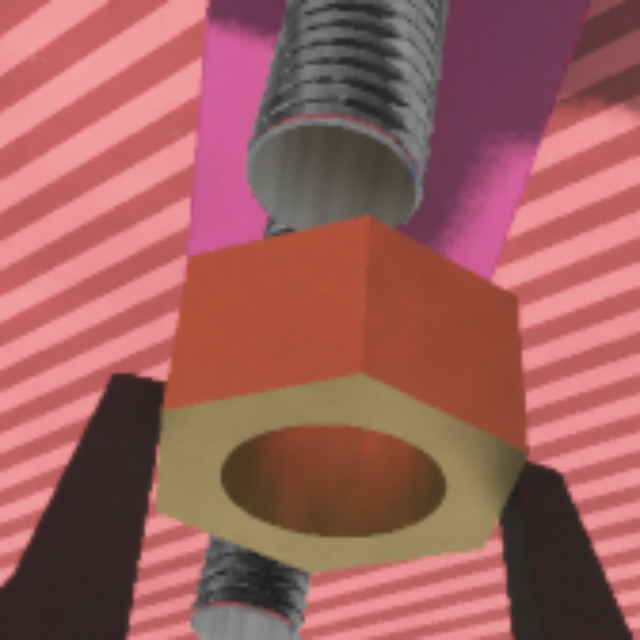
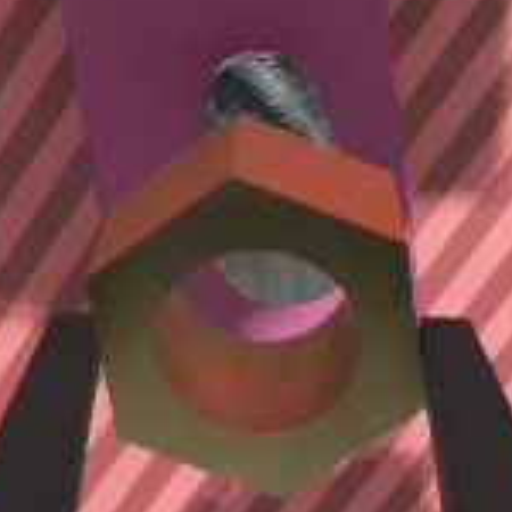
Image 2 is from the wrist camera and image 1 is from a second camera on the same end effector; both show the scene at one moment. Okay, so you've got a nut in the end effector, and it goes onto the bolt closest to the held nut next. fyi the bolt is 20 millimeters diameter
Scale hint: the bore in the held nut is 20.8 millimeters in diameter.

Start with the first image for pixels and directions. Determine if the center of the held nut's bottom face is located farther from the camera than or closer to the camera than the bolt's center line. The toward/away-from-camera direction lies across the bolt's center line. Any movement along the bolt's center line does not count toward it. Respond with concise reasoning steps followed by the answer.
The first image: leading end at (341, 328), bolt at (331, 185)
The second image: leading end at (262, 261), bolt at (289, 242)
Let g be the gap along the axis, d the offset away from the first image's camera, and s the offset to the right in the first image
s ≈ 3.8 mm
In the first image it looks 14.0 mm out along the axis: 0.74 g + 0.67 d - 0.01 s = 14.0
In the second image it looks 1.5 mm out along the axis: 0.47 g - 0.88 d - 0.04 s = 1.5
Solving: g = 13.9 mm, d = 5.6 mm
Answer: Farther

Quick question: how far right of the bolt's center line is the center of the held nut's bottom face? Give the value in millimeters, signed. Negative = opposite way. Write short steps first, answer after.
Leading end at (341, 328), bolt at (331, 185)
Gap along the axis ≈ 13.9 mm
Pushed straight on, it lands at (359, 225)
Its miss has a component of 34.9 px right
Scale that way ≈ 9.22 px/mm
Offset = 34.9 / 9.22 = 3.8 mm
Answer: 3.8

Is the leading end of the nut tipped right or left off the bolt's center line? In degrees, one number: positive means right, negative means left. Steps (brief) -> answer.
Leading end at (341, 328)
10 mm back along its center line: (336, 416)
If it were straight, that would be at (326, 414)
The difference has a component of 10.4 px right
At about 10.47 px/mm, that's 10.4 / 10.47 = 1.0 mm
Its back end leans asin(1.0 / 10) = 6° that way, so its leading end points left
Answer: -6
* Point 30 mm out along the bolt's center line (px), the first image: (281, 431)
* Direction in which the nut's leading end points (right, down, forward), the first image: [0.06, -0.68, 0.73]
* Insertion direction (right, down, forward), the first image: [0.15, -0.66, 0.74]
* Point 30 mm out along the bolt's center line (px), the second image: (318, 379)
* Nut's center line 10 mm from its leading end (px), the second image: (259, 307)
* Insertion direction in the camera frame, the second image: [-0.07, -0.26, 0.96]
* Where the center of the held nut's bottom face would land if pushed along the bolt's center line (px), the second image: (253, 208)
